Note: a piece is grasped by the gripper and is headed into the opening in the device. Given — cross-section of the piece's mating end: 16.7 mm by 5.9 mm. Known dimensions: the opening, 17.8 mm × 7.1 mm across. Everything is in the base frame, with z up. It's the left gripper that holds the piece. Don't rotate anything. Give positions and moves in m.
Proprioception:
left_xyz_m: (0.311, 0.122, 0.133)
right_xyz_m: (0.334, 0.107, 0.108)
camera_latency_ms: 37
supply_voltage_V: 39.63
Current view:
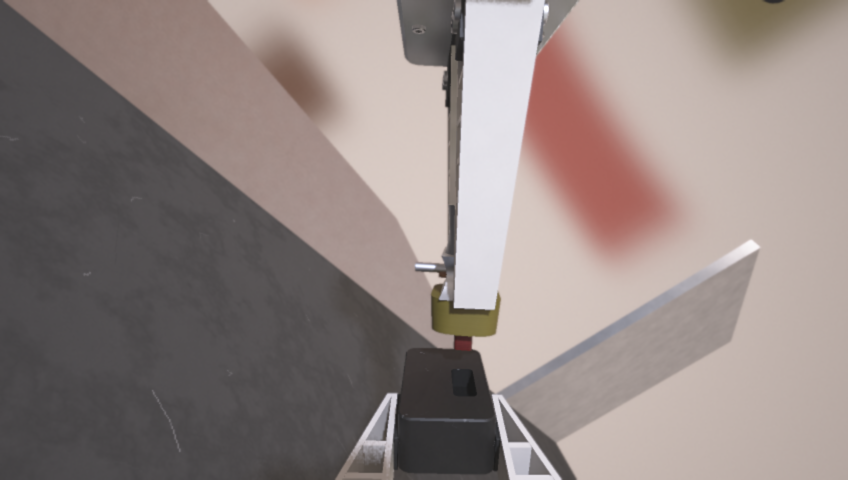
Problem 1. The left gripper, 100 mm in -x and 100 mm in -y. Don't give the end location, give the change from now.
(-0.100, -0.100, 0.000)
